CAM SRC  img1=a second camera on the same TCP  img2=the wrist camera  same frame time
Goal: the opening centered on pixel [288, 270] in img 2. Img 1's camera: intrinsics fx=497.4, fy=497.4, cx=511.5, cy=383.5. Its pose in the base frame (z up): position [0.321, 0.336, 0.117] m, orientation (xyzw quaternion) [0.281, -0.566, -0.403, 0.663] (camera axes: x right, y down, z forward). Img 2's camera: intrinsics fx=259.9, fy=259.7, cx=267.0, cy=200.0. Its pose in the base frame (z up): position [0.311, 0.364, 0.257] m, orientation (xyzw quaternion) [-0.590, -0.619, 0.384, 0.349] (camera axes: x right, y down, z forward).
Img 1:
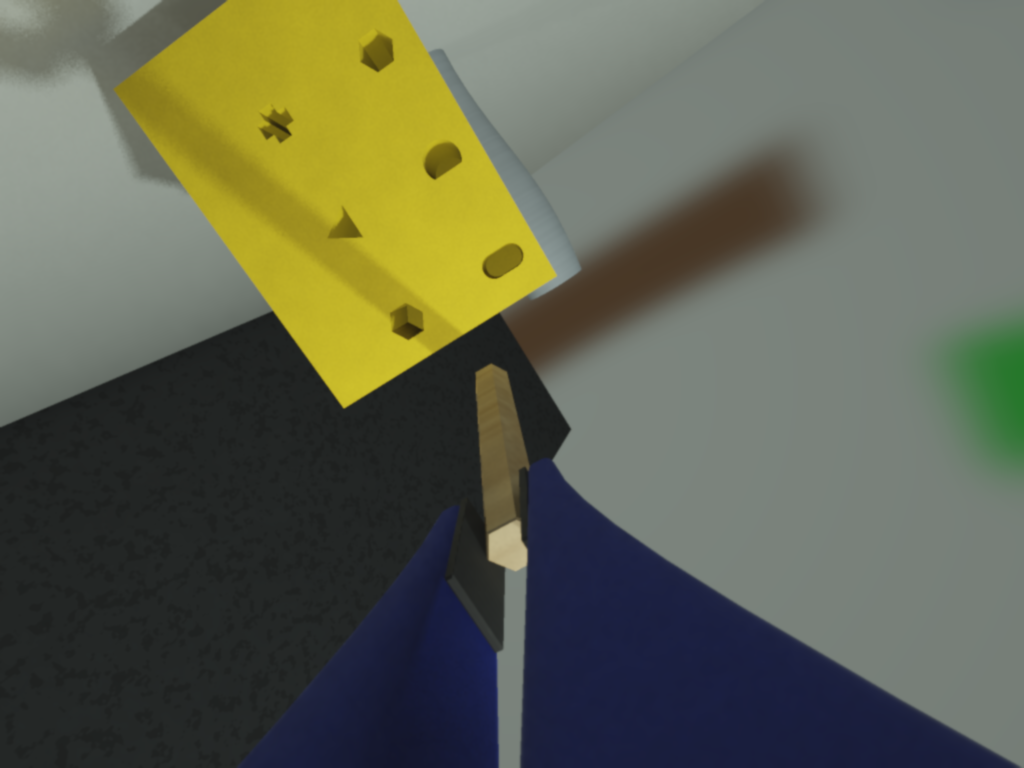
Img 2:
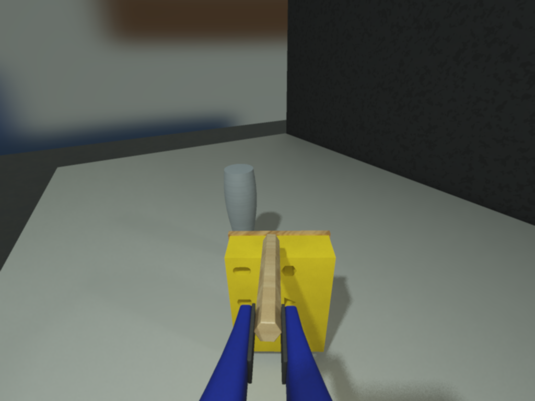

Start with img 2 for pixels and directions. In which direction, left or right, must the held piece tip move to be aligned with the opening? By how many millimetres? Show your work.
Leading end at (271, 240), opening at (288, 270)
Gap along the axis ≈ 1.8 mm
Pushed straight in, it lands at (271, 238)
Its miss has a component of 16.4 px left
Scale that way ≈ 1.34 px/mm
Offset = 16.4 / 1.34 = 12.2 mm
Answer: 12.2 mm right
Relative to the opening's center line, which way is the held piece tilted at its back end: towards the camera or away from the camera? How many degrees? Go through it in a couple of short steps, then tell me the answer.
Leading end at (271, 240)
50 mm back along its center line: (269, 283)
If it were straight, that would be at (270, 295)
The difference has a component of 10.7 px towards the camera
At about 1.36 px/mm, that's 10.7 / 1.36 = 7.9 mm
Its back end leans asin(7.9 / 50) = 9° that way, so its leading end points away from the camera
Answer: 9 deg towards
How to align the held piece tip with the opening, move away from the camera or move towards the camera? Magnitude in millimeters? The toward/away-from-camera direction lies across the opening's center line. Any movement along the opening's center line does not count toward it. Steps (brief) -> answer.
Img 2: leading end at (271, 240), opening at (288, 270)
Img 1: leading end at (491, 380), opening at (407, 321)
Let g be the gap along the axis, d the offset away from img 2's camera, and s the offset to the right in img 2
s ≈ -12.2 mm
In img 2 it looks -21.8 mm out along the axis: 0.68 g + 0.73 d + 0.03 s = -21.8
In img 1 it looks 29.8 mm across the axis (down is positive): -1.0 d + 0.08 s = 29.8
Solving: g = 1.5 mm, d = -30.8 mm
Answer: 30.8 mm away
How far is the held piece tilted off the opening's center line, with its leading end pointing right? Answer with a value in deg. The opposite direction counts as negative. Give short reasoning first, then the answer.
Leading end at (271, 240)
50 mm back along its center line: (269, 283)
If it were straight, that would be at (270, 295)
The difference has a component of 0.5 px left
At about 1.86 px/mm, that's 0.5 / 1.86 = 0.3 mm
Its back end leans asin(0.3 / 50) = 0° that way
Answer: 0
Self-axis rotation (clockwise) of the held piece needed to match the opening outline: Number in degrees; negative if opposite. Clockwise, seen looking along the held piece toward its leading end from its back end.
-2
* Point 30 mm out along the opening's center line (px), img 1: (383, 334)
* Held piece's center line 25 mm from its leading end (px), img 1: (495, 411)
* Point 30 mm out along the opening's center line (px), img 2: (291, 302)
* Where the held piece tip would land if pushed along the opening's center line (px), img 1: (491, 378)
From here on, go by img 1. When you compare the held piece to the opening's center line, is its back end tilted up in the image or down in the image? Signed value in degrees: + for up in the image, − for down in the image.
-7
